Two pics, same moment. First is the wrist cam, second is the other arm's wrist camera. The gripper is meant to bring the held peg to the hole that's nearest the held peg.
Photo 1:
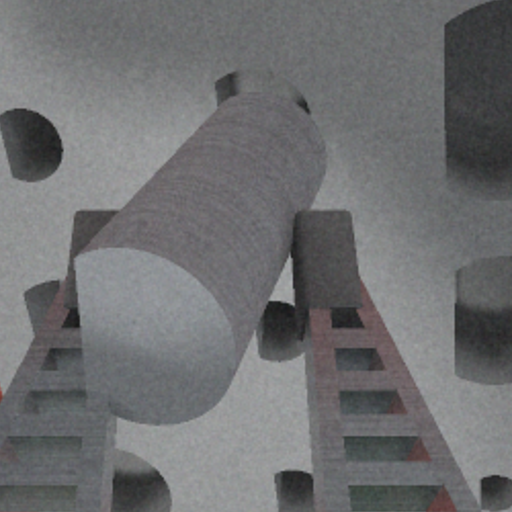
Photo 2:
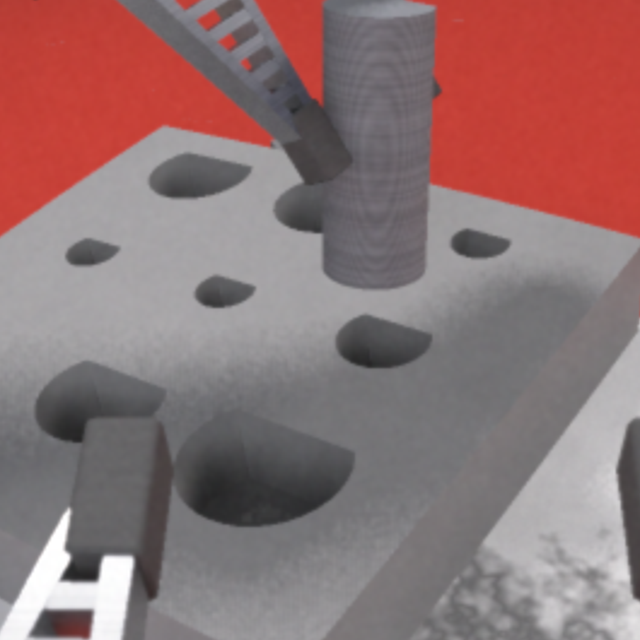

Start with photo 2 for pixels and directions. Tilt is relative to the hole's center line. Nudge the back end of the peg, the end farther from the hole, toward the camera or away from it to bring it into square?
Toward the camera
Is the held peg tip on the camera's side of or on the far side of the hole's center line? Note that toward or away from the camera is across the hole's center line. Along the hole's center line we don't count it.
camera's side
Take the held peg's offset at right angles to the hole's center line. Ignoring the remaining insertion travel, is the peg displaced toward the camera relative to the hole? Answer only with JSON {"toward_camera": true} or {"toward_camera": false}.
{"toward_camera": true}
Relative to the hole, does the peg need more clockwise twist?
No.
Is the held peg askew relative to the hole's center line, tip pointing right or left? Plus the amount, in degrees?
left, 6 deg
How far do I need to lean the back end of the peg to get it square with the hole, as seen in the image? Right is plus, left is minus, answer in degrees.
-6°
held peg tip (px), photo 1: (260, 157)
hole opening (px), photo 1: (253, 126)
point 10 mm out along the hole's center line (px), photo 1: (249, 139)
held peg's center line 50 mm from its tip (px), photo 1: (189, 261)
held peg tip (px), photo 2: (374, 266)
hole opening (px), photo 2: (383, 338)
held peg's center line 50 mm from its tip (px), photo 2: (377, 94)
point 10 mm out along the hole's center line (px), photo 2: (381, 310)
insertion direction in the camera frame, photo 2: [0.07, 0.71, 0.70]
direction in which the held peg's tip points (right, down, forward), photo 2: [-0.03, 0.79, 0.61]
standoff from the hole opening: 28.6 mm
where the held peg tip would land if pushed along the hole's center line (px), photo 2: (381, 348)
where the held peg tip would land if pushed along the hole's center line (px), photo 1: (270, 116)
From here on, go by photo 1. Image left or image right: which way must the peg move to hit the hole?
Image left
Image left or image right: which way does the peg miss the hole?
Image right
